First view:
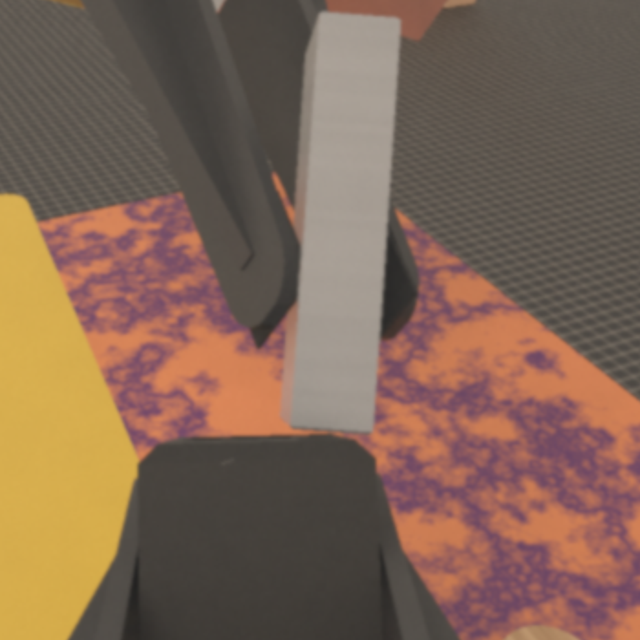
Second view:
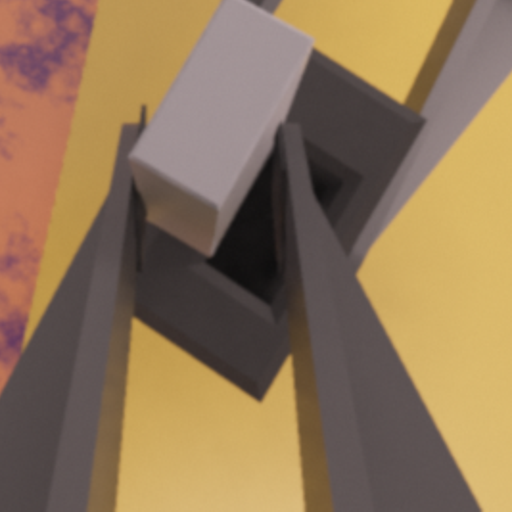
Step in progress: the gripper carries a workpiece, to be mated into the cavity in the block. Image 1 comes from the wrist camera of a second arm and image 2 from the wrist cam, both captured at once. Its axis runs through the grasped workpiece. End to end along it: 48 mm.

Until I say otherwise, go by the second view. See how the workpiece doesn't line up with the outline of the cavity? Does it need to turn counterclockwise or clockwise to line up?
clockwise
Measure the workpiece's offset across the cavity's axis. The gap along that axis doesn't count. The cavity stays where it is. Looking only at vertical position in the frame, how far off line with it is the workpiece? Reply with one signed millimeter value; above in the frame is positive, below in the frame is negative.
+5.7 mm
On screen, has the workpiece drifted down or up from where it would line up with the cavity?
Up
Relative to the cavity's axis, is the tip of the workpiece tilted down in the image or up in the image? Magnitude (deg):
down, 5.7°
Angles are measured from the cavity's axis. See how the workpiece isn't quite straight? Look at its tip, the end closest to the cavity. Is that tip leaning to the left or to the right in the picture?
Right
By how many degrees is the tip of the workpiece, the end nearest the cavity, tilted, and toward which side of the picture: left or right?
2.9° to the right
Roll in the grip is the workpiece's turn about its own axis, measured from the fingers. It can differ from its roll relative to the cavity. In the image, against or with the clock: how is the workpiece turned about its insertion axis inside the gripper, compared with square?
with the clock
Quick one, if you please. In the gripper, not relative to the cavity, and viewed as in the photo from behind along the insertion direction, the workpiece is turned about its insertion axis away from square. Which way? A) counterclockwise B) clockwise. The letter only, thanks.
B
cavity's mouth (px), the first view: [240, 437]
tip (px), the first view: [323, 427]
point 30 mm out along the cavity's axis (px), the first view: [235, 195]
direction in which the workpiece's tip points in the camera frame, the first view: [-0.07, 1.00, -0.04]
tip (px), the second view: [213, 176]
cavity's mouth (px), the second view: [276, 221]
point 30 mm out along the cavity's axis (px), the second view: [311, 217]
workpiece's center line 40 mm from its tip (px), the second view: [221, 114]
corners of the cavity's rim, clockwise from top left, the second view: [281, 138], [347, 180], [271, 307], [204, 262]
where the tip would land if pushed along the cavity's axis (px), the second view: [212, 176]
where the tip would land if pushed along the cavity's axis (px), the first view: [323, 435]
